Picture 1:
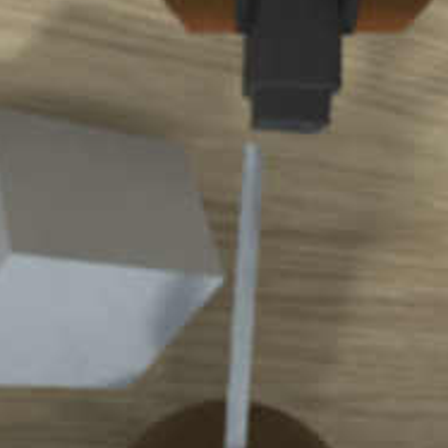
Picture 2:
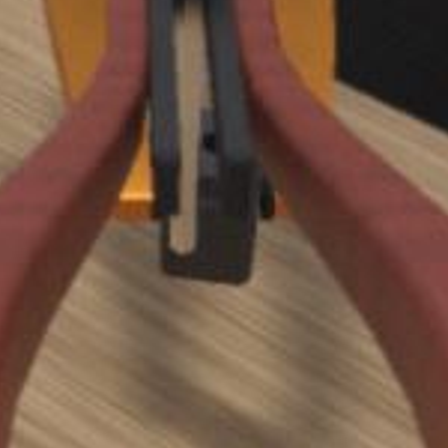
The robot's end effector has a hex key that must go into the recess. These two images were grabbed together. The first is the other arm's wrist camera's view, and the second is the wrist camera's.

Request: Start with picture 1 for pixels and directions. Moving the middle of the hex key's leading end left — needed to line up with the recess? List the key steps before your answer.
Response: Tip at [254, 143], recess at [289, 127]
Gap along the axis ≈ 0.4 mm
Pushed straight in, it lands at [254, 140]
Its miss has a component of 34.2 px left
Scale that way ≈ 6.4 px/mm
Offset = 34.2 / 6.4 = 5.3 mm
=> No
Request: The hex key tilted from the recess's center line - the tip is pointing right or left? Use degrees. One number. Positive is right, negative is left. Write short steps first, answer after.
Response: Tip at [254, 143]
30 mm back along its center line: [242, 330]
If it were straight, that would be at [246, 333]
The difference has a component of 5.1 px left
At about 6.32 px/mm, that's 5.1 / 6.32 = 0.8 mm
Its rear end leans asin(0.8 / 30) = 2° that way, so its tip points right
=> 2
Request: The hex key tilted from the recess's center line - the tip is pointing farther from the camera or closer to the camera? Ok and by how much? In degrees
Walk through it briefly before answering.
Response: If it were straight, the hex key would be seen about 82° from end-on
It's seen about 90° from end-on
Its rear end leans 90 - 82 = 8° farther from the camera, so its tip points closer to the camera
=> 8 deg closer
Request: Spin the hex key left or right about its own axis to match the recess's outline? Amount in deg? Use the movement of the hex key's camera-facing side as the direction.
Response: Unclear from this view: probably between 8 deg left and 26 deg right. I'd look again from closer, or from another side.
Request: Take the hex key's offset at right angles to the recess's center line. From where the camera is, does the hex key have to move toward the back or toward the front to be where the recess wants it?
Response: front
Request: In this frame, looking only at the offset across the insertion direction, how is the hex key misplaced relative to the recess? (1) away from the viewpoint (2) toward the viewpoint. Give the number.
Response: 1
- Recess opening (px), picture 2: [215, 142]
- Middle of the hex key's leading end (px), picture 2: [183, 242]
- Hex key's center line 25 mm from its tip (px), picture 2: [184, 149]
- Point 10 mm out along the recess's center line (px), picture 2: [219, 96]
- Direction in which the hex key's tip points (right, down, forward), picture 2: [0.02, 0.63, 0.78]
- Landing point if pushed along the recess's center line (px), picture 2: [182, 244]
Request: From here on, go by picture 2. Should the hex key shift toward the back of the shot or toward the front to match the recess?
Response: Toward the back
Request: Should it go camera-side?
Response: No.
